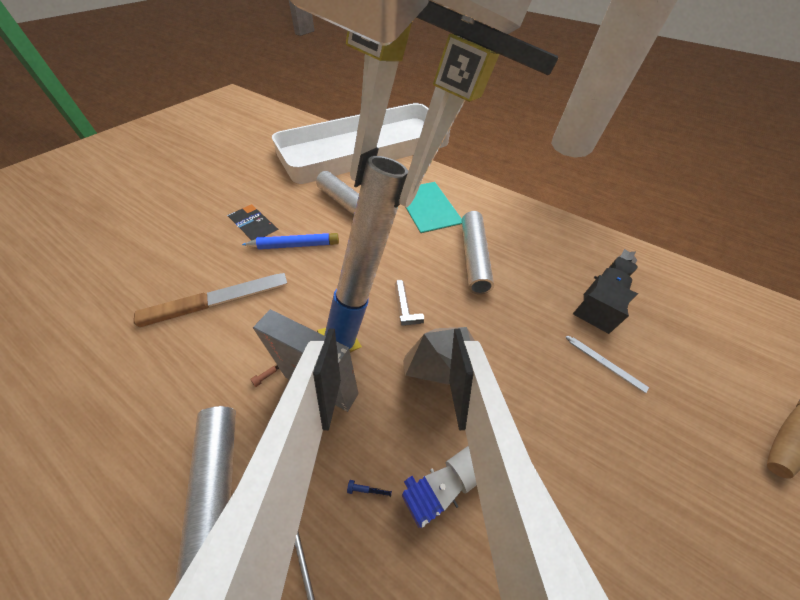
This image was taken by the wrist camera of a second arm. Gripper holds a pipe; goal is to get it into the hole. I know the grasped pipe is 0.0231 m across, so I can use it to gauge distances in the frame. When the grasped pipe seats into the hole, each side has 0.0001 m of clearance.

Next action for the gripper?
It's lined up and straight, so push it straight in.
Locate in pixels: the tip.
[352, 294]
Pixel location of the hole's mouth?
[351, 297]
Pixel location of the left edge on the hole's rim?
[335, 292]
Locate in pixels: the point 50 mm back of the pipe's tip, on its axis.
[368, 238]
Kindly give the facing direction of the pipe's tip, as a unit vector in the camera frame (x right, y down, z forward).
[-0.30, 0.69, 0.66]
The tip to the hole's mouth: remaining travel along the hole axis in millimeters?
2.3 mm
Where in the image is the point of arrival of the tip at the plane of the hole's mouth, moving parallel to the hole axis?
[351, 297]
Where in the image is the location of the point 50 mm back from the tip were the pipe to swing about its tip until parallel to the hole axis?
[368, 238]
